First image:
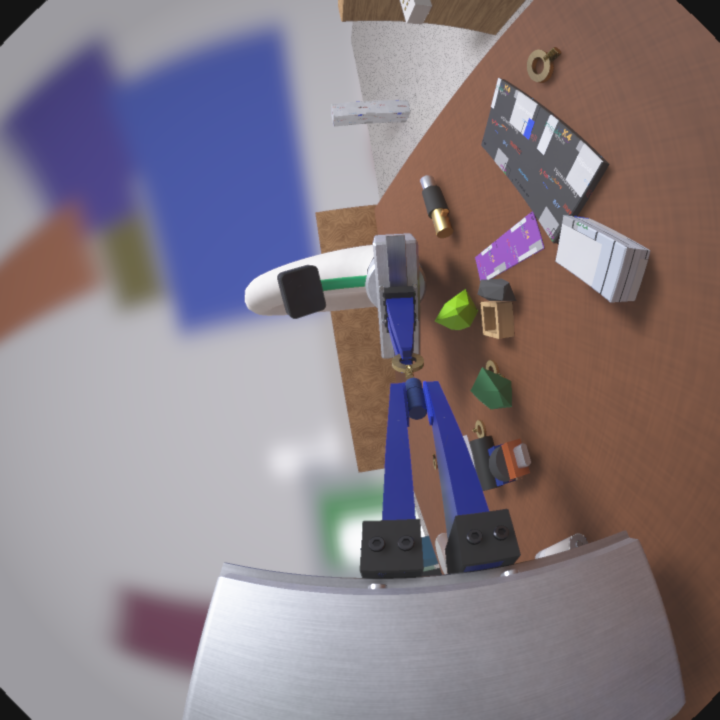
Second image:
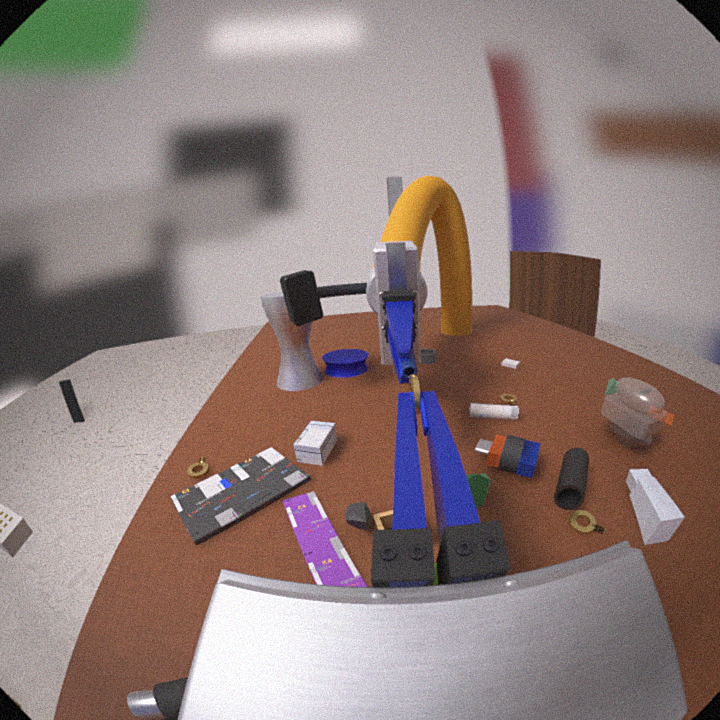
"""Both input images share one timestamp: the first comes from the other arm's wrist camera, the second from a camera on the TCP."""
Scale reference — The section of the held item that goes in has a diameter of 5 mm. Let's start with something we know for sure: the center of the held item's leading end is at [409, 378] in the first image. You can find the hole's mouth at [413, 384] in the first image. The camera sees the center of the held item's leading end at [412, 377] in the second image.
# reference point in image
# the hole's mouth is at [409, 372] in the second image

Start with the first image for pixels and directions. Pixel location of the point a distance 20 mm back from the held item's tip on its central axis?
[407, 360]
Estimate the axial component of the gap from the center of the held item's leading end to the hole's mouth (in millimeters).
8.2 mm
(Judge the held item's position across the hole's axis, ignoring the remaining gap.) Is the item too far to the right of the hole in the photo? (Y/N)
N
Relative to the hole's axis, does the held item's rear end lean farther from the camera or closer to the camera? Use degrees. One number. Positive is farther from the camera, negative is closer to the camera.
1.0
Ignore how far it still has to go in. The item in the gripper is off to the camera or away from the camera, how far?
Away from the camera, 1.2 mm.
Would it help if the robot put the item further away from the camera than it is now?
No
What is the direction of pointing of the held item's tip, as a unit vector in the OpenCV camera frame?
[-0.07, 0.52, -0.85]
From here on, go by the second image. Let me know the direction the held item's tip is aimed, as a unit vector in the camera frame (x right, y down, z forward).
[0.06, -0.51, 0.86]
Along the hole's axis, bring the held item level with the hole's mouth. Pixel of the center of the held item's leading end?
[412, 370]
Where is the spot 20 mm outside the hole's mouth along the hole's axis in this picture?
[411, 391]
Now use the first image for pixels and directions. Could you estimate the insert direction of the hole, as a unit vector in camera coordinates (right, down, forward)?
[-0.05, 0.54, -0.84]
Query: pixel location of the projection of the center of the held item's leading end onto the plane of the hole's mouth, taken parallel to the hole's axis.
[411, 386]
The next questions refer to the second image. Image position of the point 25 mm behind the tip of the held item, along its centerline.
[416, 404]
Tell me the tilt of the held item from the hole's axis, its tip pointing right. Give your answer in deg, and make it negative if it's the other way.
-0.8
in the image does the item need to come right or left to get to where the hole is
left
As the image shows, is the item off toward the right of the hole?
Yes
